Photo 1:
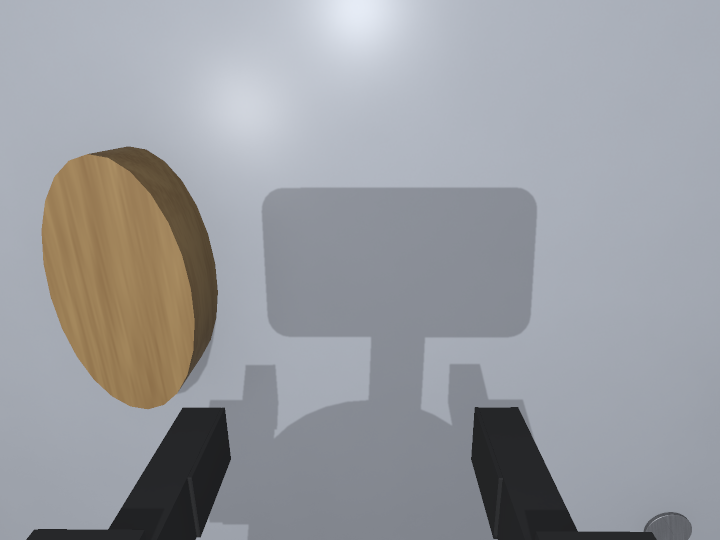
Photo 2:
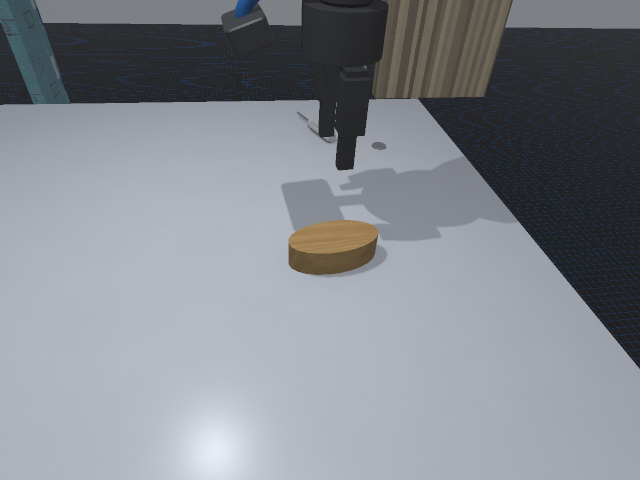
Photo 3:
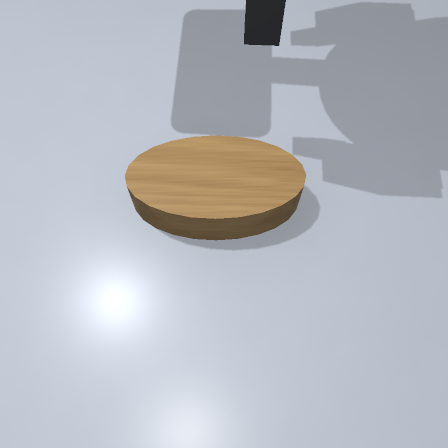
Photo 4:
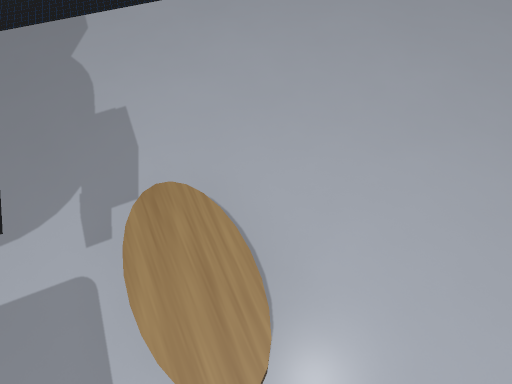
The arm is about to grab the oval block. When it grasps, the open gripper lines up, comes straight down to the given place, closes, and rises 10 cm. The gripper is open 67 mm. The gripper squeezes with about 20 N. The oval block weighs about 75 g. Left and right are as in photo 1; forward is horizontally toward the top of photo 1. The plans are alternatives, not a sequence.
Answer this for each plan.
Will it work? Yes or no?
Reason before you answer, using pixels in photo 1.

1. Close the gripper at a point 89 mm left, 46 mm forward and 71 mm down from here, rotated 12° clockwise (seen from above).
Open fingertips: (34, 194) and (210, 228)
Their height above the table: 14 mm
Way in: clear.
The fingers overlap it by 17 mm from their tips.
Width at the pads: 49 mm
Once gripped, the pads press on it about 15° from head-on.
Weight: about 75 g
Center of mass: (138, 279), 26 mm horizontally from the middle of where it's gripped
The pads can hold that.
Answer: Yes

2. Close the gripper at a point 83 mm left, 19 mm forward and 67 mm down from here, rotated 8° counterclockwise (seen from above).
Open fingertips: (64, 292) and (228, 269)
Their height above the table: 17 mm
Way in: clear.
The fingers overlap it by 13 mm from their tips.
Width at the pads: 52 mm
Once gripped, the pads press on it head-on.
Weight: about 75 g
Center of mass: (138, 279), 0 mm horizontally from the middle of where it's gripped
The pads can hold that.
Answer: Yes

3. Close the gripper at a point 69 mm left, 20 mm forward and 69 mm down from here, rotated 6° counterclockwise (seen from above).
Open fingertips: (99, 288) and (264, 270)
Their height above the table: 16 mm
Way in: a finger hits the oval block at (50, 296).
Answer: No

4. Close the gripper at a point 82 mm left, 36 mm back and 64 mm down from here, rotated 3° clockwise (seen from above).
Open fingertips: (83, 402) and (241, 410)
Their height above the table: 21 mm
Way in: clear.
The fingers overlap it by 9 mm from their tips.
They meet a corner or a slope.
That's too steep for friction to hold.
Answer: No

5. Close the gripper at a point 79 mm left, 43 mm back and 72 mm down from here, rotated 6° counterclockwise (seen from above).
Open fingertips: (105, 415) and (252, 402)
Their height above the table: 12 mm
Way in: clear.
Between the pads: nothing. They close 4 mm to the side of it.
Answer: No

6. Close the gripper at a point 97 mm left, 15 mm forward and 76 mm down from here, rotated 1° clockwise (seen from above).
Open fingertips: (39, 282) and (201, 283)
Their height above the table: 9 mm
Way in: a finger hits the oval block at (190, 288).
Answer: No
